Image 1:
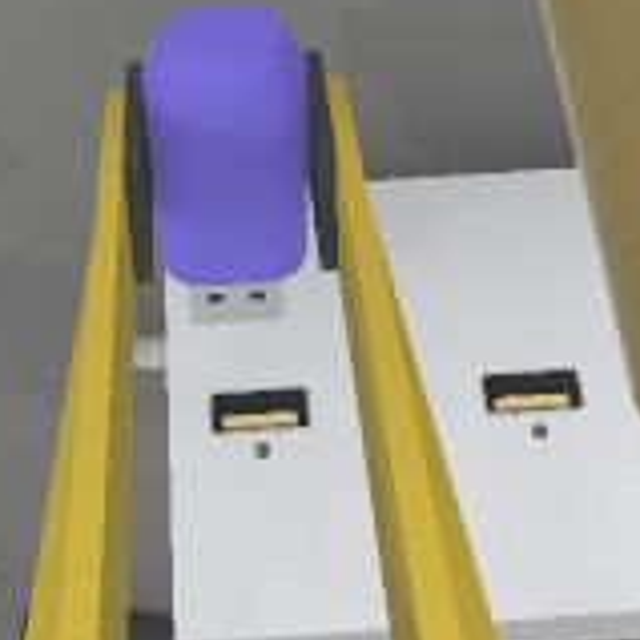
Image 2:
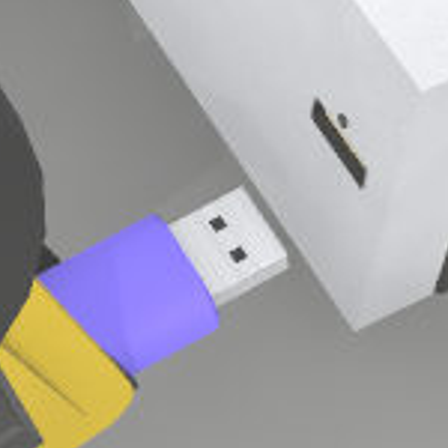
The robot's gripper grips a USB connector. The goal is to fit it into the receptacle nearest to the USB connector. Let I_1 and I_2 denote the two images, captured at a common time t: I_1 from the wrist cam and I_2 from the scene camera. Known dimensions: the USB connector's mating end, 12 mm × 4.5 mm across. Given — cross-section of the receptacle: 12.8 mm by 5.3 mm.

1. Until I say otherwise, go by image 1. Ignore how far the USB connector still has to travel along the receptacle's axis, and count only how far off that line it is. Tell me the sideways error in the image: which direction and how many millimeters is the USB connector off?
Left, 2.3 mm

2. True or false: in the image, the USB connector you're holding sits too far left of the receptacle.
True

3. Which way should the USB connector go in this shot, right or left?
It should go right.

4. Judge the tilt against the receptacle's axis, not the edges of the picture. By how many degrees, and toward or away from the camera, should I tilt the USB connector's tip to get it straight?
8.4 degrees, away from the camera.

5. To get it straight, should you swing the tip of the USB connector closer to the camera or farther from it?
farther

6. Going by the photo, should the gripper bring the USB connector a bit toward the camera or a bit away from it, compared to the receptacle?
A bit toward the camera, 9.2 mm.

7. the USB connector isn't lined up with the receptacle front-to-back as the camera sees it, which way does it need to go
forward, toward the camera

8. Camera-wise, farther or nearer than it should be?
Farther
